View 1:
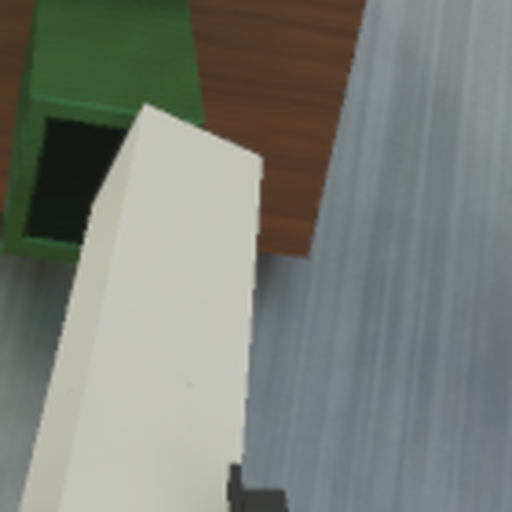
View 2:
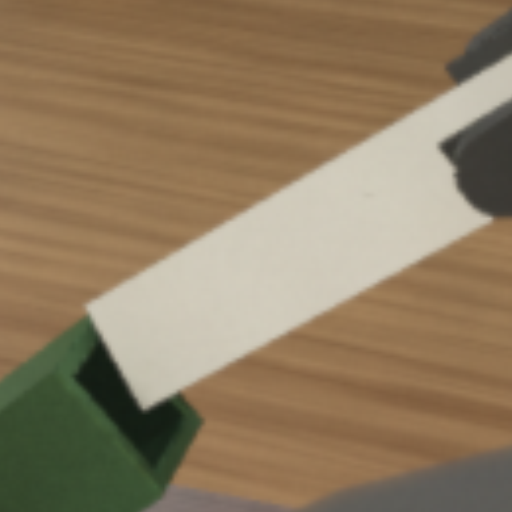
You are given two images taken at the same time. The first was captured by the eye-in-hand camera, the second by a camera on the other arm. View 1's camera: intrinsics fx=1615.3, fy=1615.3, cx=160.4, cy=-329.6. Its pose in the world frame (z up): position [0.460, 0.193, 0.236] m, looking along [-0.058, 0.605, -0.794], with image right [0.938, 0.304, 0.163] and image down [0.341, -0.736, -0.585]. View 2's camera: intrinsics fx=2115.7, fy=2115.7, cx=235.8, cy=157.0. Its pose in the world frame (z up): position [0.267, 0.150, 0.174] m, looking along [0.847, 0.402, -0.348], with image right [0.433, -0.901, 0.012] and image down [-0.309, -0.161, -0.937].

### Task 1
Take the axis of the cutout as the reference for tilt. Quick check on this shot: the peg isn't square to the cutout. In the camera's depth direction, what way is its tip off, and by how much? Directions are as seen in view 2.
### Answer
Away from the camera, 6°
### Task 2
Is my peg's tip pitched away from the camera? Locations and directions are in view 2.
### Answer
Yes.
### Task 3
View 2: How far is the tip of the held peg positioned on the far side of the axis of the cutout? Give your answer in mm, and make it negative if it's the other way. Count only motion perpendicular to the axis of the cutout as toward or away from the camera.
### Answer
7
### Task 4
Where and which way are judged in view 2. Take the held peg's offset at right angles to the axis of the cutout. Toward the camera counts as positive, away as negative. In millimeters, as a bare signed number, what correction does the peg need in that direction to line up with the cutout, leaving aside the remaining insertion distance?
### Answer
7
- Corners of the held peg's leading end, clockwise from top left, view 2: [85, 305], [142, 276], [198, 375], [143, 409]
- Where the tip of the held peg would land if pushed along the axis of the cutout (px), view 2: [133, 348]
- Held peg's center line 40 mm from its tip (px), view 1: [135, 443]
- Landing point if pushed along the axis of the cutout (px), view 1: [175, 174]
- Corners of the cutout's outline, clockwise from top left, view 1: [48, 120], [177, 140], [153, 258], [26, 238]
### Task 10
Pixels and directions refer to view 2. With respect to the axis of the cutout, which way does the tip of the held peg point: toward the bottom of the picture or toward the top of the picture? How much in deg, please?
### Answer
Up, 6 deg
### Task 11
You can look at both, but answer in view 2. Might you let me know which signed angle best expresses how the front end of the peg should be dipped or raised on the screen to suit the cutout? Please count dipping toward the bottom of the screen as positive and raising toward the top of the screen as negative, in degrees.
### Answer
+6°
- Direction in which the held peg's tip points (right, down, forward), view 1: [0.10, -0.25, 0.96]
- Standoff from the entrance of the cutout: 2 mm
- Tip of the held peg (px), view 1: [176, 181]
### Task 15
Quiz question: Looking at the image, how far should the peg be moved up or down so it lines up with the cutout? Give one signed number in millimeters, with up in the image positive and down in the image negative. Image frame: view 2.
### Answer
-5 mm
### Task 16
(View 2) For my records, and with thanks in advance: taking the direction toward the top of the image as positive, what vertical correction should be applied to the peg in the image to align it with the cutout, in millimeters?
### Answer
-5 mm
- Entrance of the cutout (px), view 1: [101, 189]
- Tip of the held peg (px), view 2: [143, 341]
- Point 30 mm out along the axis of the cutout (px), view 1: [101, 356]
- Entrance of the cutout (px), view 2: [133, 396]
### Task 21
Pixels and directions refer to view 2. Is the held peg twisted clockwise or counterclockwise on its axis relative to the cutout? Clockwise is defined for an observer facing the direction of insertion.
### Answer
Clockwise
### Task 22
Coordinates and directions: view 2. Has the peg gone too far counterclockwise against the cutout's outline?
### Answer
No
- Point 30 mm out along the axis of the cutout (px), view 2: [323, 256]
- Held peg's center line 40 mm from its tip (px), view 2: [404, 193]
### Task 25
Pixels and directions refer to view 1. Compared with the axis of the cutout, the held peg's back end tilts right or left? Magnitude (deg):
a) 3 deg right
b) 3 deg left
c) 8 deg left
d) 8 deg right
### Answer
c
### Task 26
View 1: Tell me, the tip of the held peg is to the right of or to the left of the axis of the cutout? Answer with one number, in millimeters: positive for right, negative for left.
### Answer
8
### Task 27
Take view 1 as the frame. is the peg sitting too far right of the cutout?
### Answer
yes
